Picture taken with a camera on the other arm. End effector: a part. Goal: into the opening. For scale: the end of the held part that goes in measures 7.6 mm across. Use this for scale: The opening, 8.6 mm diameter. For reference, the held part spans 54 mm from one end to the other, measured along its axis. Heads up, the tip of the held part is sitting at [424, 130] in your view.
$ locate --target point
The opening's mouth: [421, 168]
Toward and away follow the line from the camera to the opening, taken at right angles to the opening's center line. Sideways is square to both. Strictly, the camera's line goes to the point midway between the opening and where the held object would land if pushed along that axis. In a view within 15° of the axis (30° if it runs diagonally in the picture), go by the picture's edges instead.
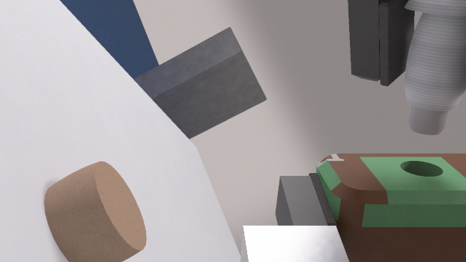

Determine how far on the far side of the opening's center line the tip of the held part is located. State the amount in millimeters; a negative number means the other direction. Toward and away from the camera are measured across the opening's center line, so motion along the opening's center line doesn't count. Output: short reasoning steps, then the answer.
Tip at [424, 130], opening at [421, 168]
Gap along the axis ≈ 8.2 mm
Pushed straight in, it lands at [418, 165]
Its miss has a component of 2.5 px to the far side
Scale that way ≈ 1.67 px/mm
Offset = 2.5 / 1.67 = 1.5 mm
Answer: 1.5
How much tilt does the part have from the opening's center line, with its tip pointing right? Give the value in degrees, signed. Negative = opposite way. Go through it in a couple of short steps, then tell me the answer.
Tip at [424, 130]
20 mm back along its center line: [445, 35]
If it were straight, that would be at [442, 35]
The difference has a component of 3.2 px right
At about 5.5 px/mm, that's 3.2 / 5.5 = 0.6 mm
Its rear end leans asin(0.6 / 20) = 2° that way, so its tip points left
Answer: -2
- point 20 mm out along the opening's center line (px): [438, 78]
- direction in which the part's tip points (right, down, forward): [-0.03, 0.92, 0.38]
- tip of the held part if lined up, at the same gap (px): [428, 132]
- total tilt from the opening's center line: 2°
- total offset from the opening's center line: 1.6 mm
